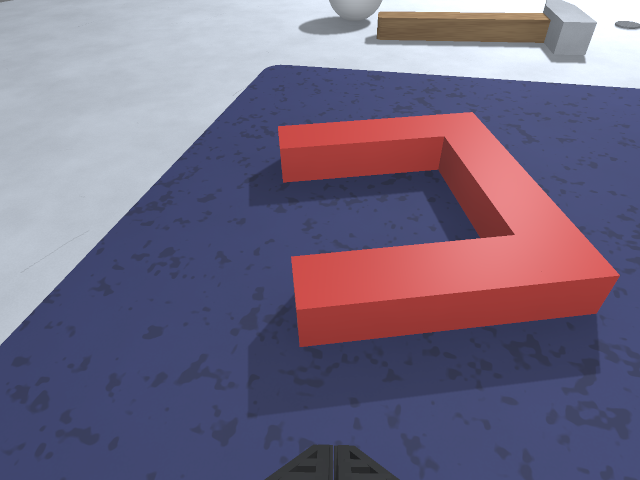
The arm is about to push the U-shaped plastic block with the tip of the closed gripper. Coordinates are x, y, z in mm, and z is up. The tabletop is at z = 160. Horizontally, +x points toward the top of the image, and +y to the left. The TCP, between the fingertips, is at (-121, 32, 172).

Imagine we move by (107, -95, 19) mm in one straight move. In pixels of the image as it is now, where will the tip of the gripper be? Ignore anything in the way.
(542, 192)

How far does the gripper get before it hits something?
About 76 mm

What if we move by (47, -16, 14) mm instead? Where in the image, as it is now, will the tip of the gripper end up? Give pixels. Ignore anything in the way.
(377, 308)

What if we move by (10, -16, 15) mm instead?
(389, 409)

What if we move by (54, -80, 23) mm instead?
(563, 273)
